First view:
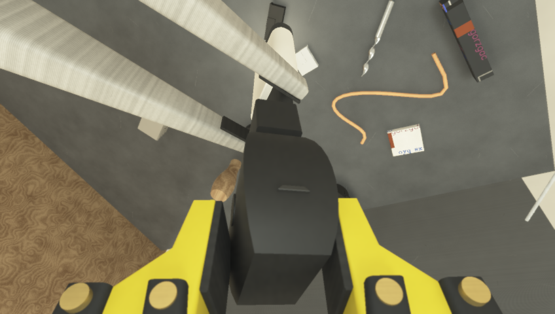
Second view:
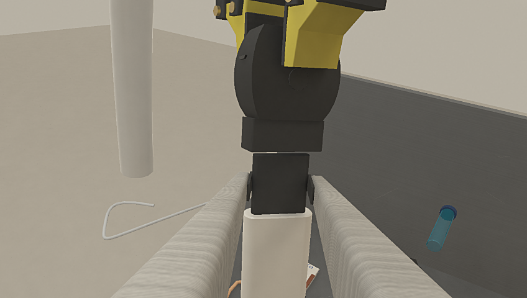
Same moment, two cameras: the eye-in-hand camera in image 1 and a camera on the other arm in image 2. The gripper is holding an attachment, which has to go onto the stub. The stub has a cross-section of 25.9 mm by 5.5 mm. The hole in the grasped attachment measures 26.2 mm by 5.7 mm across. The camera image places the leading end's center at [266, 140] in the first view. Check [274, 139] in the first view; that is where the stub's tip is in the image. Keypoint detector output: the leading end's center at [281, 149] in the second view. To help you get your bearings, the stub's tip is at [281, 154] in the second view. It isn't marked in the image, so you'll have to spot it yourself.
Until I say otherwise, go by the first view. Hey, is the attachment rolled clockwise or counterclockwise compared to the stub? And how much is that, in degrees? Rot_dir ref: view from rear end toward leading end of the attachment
counterclockwise, 12°
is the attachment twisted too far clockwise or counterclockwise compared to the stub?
counterclockwise
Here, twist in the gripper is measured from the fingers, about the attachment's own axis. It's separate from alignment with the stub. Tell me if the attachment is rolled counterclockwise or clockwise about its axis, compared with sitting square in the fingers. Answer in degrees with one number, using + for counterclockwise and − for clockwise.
-13
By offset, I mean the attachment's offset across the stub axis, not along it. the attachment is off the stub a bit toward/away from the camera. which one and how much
toward, 2.1 mm
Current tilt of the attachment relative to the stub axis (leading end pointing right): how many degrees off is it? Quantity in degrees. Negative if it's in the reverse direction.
-4
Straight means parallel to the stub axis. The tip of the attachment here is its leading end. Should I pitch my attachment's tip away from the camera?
Yes.
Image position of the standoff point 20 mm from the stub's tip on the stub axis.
[274, 179]
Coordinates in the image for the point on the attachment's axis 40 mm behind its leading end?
[275, 244]
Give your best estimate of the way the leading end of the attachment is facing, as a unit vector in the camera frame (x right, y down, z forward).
[-0.08, -0.71, 0.70]
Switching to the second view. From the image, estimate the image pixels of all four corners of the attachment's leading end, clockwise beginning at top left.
[240, 147], [307, 147], [322, 151], [251, 152]
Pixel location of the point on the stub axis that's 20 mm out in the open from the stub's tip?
[284, 110]
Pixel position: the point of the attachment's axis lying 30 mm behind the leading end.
[286, 80]
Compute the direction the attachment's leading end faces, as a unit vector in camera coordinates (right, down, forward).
[-0.06, 0.99, 0.16]
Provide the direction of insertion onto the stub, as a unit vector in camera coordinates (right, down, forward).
[-0.04, 0.97, 0.24]
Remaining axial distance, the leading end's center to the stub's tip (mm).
3.1 mm
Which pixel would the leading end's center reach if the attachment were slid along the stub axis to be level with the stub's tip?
[281, 156]
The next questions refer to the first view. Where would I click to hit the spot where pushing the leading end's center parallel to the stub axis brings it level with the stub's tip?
[266, 134]
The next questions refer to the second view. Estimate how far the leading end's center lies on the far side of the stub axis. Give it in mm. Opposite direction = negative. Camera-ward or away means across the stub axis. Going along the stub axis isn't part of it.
-3.3
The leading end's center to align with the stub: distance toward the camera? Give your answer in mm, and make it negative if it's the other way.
-3.3
